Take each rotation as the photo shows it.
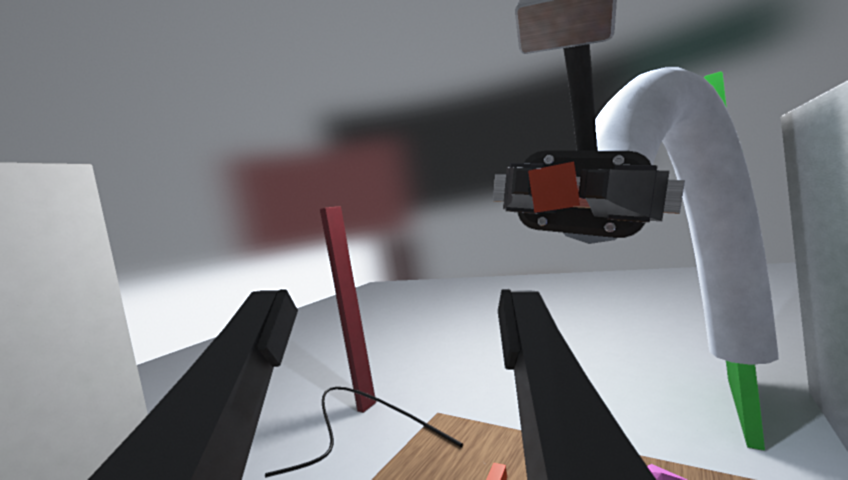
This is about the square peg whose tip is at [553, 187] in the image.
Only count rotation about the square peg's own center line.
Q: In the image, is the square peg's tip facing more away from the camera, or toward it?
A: Toward
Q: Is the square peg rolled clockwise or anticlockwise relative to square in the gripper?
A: Anticlockwise
